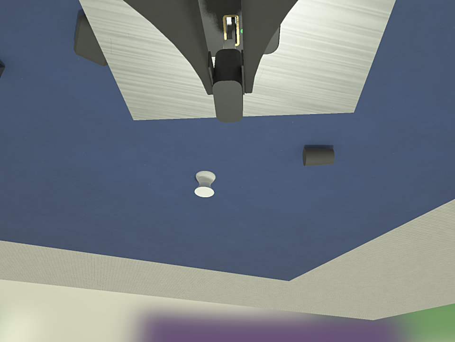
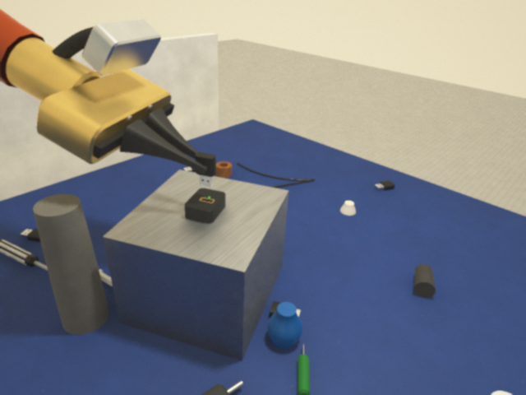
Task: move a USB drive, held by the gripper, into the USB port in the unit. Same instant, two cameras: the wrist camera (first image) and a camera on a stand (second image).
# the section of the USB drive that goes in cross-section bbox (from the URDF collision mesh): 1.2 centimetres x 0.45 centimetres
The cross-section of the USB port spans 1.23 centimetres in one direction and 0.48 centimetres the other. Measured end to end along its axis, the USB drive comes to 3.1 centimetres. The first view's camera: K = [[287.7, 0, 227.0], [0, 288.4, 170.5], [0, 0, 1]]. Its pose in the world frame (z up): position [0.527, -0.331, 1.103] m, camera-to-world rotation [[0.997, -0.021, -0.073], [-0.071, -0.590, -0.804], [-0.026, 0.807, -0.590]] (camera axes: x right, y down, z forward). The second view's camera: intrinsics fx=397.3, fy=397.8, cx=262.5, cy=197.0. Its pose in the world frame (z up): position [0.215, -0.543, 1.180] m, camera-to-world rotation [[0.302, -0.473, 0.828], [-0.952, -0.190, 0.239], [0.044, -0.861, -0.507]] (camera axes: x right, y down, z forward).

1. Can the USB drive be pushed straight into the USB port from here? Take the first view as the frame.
Yes. It's lined up and straight, so push it straight in.
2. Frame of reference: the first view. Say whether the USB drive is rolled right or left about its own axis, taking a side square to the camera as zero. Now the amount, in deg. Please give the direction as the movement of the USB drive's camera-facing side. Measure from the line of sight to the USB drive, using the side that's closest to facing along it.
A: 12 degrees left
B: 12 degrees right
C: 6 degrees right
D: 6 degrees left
D
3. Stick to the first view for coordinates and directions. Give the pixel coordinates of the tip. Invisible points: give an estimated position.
(230,52)
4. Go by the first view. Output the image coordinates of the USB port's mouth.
(231,31)
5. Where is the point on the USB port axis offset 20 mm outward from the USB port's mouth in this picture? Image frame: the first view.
(230,56)
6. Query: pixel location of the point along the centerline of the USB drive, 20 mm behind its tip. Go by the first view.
(229,83)
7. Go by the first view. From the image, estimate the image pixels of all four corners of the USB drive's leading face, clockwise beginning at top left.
(223,39), (235,38), (236,65), (226,66)
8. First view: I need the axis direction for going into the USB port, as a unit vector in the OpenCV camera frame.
[0.03, -0.81, 0.59]
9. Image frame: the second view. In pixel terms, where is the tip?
(206,184)
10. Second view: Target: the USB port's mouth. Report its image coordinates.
(207,200)
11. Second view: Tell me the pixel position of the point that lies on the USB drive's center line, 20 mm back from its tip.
(205,166)
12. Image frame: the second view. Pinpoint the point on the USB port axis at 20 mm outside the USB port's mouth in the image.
(206,182)
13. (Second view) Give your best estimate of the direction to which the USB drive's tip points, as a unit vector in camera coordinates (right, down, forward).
[-0.04, 0.86, 0.51]
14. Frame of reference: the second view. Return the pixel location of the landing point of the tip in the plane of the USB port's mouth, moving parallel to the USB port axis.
(206,200)
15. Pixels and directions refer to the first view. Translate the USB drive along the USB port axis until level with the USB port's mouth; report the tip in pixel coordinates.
(231,31)
